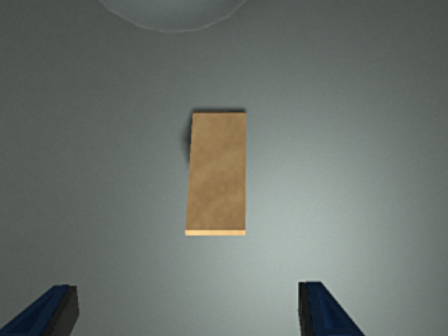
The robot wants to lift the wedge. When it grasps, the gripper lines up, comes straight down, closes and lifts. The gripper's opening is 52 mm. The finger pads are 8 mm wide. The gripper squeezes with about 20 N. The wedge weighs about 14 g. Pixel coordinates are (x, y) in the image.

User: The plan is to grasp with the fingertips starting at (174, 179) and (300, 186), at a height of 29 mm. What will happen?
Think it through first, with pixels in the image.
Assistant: Way in: clear.
The fingers overlap it by 6 mm from their tips.
Width at the pads: 22 mm
Once gripped, the pads press on it head-on.
Weight: about 14 g
Center of mass: (218, 176), 2 mm horizontally from the middle of where it's gripped
The pads can hold that.
Answer: It's held firmly, and lifts cleanly.
